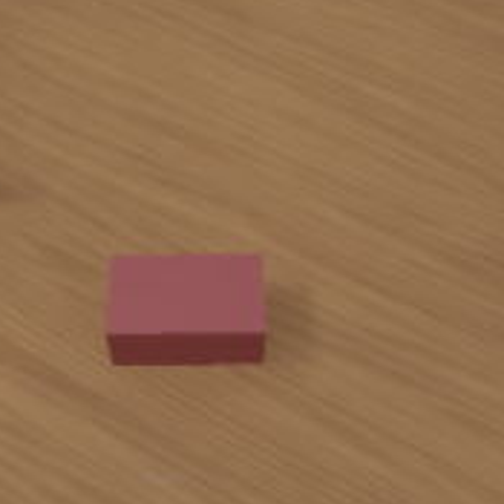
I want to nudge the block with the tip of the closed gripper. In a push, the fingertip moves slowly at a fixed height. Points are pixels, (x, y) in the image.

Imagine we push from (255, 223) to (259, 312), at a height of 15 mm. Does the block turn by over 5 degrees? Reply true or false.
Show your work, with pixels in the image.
In the image, it goes mostly down.
The center of mass is at (187, 309). Projected to the push's height, it's at (187, 304).
The push's line passes right of the center of mass.
Pushing down, right of the center of mass, turns it clockwise.
Answer: true
